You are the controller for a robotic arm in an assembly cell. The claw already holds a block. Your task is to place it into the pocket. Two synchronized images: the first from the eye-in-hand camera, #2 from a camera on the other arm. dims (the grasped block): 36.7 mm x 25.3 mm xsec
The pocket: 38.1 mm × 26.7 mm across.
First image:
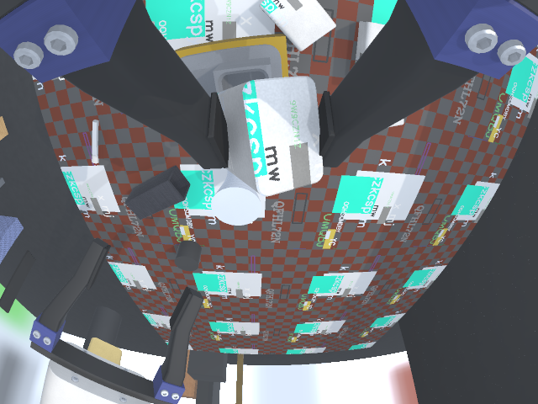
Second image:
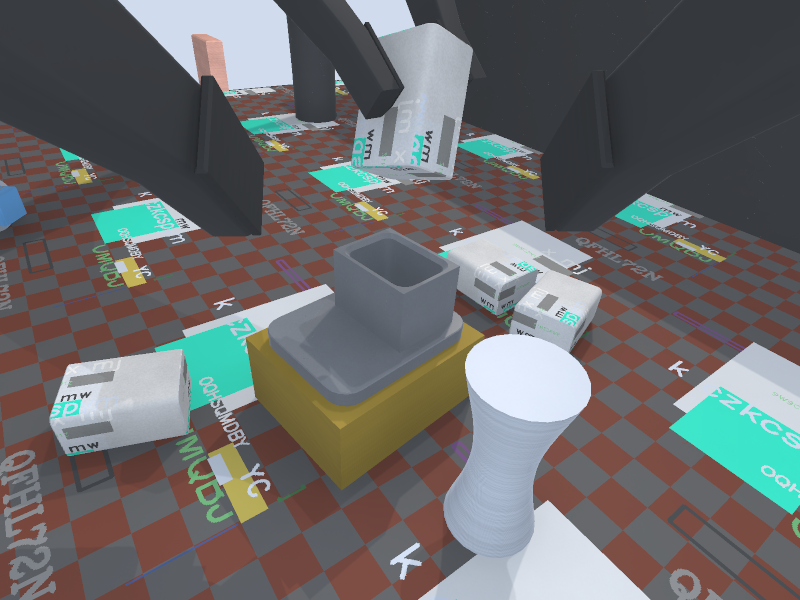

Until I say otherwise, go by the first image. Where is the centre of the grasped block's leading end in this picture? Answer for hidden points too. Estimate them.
(240, 127)
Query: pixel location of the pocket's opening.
(246, 102)
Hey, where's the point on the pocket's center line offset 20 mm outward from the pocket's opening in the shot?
(243, 113)
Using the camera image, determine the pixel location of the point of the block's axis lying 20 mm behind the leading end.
(254, 129)
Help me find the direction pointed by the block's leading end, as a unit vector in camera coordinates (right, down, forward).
[-0.40, -0.30, 0.86]
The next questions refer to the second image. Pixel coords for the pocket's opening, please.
(395, 257)
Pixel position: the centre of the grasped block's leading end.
(400, 173)
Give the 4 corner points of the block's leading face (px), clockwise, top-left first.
(348, 166), (411, 165), (453, 180), (391, 179)
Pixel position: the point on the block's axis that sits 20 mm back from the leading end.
(408, 122)
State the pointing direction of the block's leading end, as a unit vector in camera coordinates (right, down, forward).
[-0.15, 0.98, 0.09]
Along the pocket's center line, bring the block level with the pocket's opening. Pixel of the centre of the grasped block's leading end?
(395, 257)
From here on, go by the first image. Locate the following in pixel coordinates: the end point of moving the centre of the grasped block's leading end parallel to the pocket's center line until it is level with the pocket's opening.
(245, 103)
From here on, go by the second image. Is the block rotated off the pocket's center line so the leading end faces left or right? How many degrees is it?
Left, 6 deg
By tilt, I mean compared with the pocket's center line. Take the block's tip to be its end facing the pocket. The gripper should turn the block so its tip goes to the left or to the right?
So the tip goes to the right.
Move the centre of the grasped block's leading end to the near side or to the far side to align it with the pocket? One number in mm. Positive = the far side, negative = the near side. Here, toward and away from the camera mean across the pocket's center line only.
0
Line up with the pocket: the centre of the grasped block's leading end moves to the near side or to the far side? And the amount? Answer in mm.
0 mm
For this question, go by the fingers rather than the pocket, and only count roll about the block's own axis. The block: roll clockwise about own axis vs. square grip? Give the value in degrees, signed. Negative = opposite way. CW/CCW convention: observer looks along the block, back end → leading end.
-7
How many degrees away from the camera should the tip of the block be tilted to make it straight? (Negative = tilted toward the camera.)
30°
